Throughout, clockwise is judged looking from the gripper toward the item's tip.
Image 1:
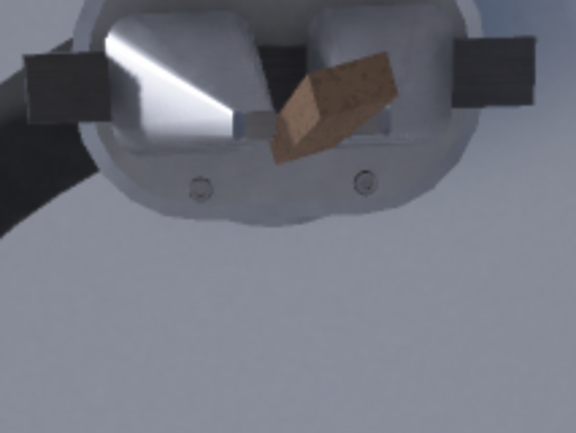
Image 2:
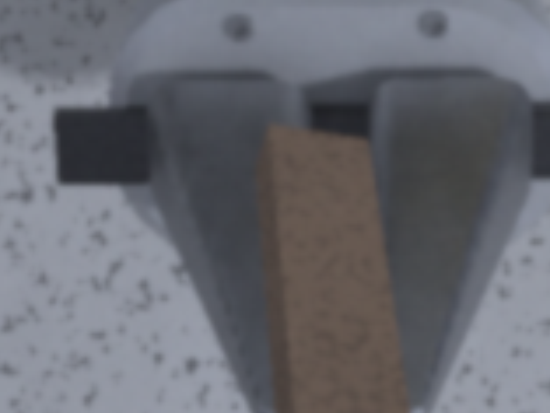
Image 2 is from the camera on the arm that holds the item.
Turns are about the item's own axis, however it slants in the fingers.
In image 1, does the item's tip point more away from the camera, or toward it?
toward
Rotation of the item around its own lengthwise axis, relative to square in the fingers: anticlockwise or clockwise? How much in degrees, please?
14 degrees clockwise
